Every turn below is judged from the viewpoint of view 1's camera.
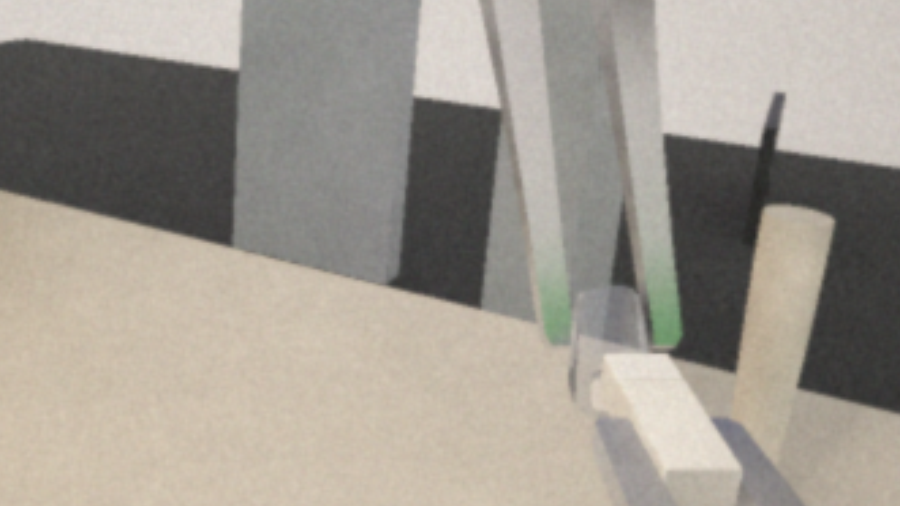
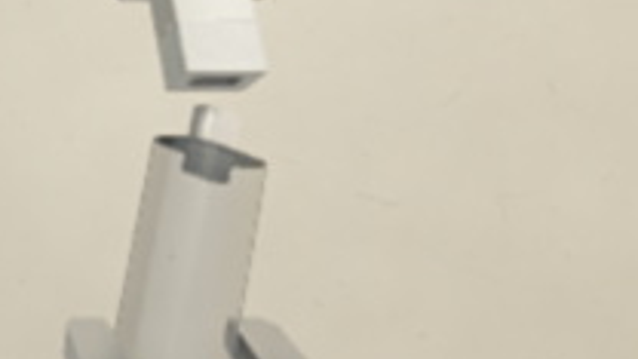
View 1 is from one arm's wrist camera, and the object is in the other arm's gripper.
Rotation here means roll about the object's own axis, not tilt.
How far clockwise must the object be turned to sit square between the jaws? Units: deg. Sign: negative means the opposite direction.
16
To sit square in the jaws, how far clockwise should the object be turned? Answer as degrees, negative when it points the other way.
16
